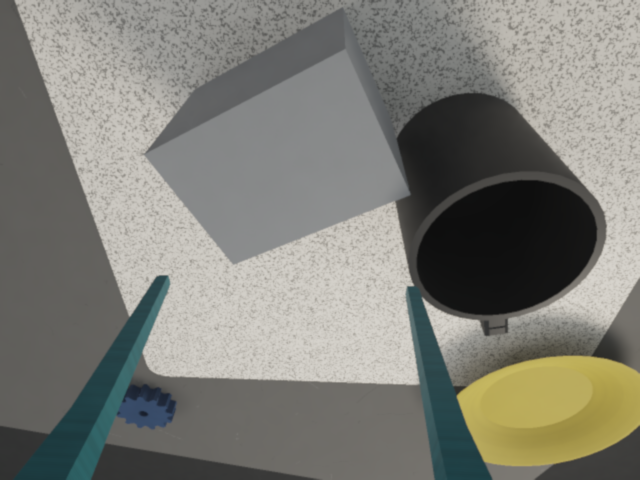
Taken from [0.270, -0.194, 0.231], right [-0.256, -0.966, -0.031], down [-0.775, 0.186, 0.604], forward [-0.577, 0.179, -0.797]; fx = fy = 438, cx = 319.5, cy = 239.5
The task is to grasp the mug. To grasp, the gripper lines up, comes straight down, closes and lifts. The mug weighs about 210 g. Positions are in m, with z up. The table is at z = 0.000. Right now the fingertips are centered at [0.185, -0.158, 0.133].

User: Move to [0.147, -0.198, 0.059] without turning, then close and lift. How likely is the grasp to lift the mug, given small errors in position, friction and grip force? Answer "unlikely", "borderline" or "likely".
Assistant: likely

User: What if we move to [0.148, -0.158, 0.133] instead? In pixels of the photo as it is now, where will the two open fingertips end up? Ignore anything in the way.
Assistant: [217, 355] and [421, 364]

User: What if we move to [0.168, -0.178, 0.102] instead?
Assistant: [263, 249] and [455, 258]

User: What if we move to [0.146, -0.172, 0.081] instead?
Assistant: [272, 259] and [434, 266]
